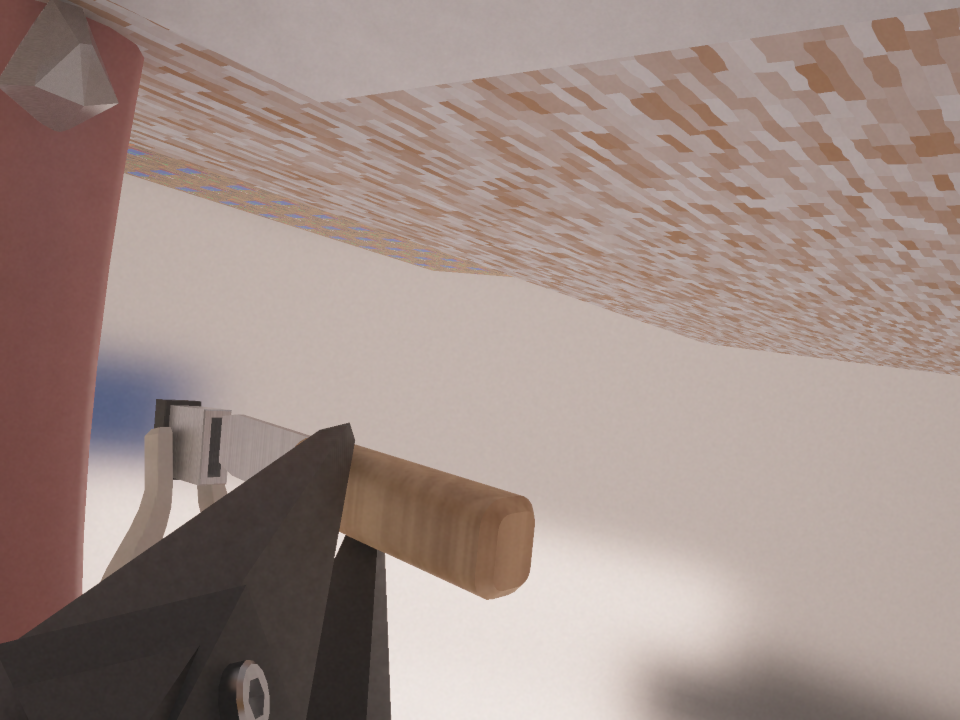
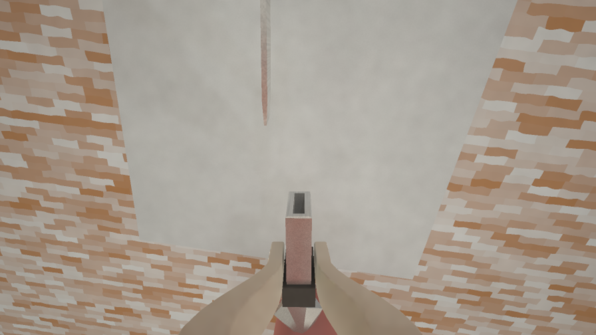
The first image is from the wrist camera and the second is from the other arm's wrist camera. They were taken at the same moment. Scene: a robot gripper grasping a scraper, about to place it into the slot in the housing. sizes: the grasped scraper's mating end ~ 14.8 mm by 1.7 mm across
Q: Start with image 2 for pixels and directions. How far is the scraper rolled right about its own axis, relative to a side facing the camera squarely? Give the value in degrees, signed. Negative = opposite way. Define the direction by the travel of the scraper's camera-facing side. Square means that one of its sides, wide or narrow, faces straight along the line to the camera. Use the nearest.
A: -5

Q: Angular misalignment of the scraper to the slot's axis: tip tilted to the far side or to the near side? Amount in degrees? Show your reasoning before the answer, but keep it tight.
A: Tip at (266, 121)
30 mm back along its center line: (265, 20)
If it were straight, that would be at (263, 21)
The difference has a component of 2.0 px to the near side
At about 0.68 px/mm, that's 2.0 / 0.68 = 2.9 mm
Its rear end leans asin(2.9 / 30) = 6° that way, so its tip points to the far side
So: Far side, 6 degrees

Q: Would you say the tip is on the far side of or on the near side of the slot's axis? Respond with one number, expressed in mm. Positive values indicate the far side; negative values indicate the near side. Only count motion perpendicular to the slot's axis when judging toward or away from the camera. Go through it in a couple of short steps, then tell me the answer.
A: Image 2: tip at (266, 121), slot at (299, 202)
Image 1: tip at (222, 439), slot at (215, 447)
Let g be the gap along the axis, d the offset away from image 2's camera, and s the offset to the right in image 2
s ≈ -10.4 mm
In image 2 it looks 27.0 mm out along the axis: 0.91 g + 0.41 d + 0.02 s = 27.0
In image 1 it looks -2.3 mm across the axis (down is positive): -0.96 d - 0.27 s = -2.3
Solving: g = 27.5 mm, d = 5.3 mm
So: +5.3

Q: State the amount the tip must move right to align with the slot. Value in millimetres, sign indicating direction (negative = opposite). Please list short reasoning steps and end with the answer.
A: Tip at (266, 121), slot at (299, 202)
Gap along the axis ≈ 27.5 mm
Pushed straight in, it lands at (269, 197)
Its miss has a component of 29.4 px left
Scale that way ≈ 2.82 px/mm
Offset = 29.4 / 2.82 = 10.4 mm
So: +10.4

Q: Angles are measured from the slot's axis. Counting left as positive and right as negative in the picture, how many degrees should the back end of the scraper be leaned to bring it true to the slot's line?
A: 2°

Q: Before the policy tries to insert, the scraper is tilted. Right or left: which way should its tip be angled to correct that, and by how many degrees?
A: Right, 2 degrees

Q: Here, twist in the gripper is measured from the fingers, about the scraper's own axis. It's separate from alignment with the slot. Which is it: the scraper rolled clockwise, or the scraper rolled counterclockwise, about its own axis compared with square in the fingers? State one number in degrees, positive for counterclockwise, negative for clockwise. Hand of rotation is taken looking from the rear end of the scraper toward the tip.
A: -22
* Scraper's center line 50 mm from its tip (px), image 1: (335, 482)
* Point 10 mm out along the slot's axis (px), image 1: (231, 450)
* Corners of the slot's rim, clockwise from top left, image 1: (211, 417), (224, 417), (220, 477), (207, 477)
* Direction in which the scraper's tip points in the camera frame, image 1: [-0.70, -0.10, 0.71]
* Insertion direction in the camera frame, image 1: [-0.68, 0.00, 0.73]
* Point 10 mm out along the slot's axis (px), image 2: (299, 175)
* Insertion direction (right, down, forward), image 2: [0.00, 0.95, 0.30]
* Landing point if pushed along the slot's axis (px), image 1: (179, 431)
